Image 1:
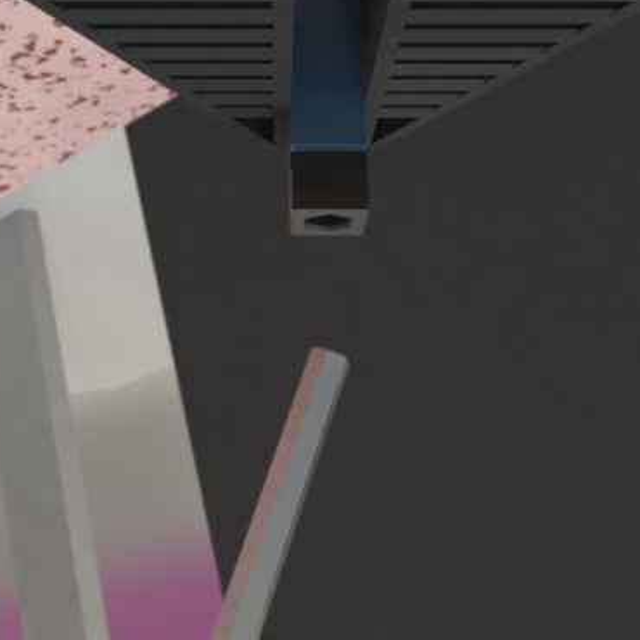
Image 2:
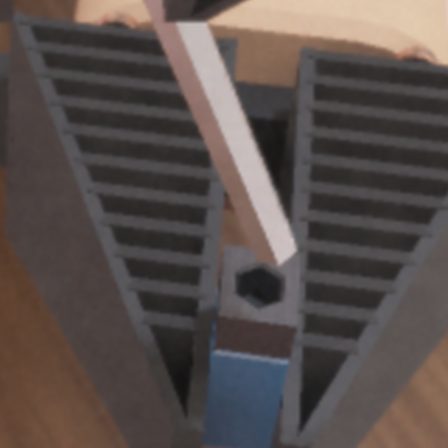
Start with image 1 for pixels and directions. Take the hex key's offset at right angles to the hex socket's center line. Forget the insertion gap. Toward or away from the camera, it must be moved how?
Toward the camera
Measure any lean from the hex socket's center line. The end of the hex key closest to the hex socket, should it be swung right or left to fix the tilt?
It should be swung left.
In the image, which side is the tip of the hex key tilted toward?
Right
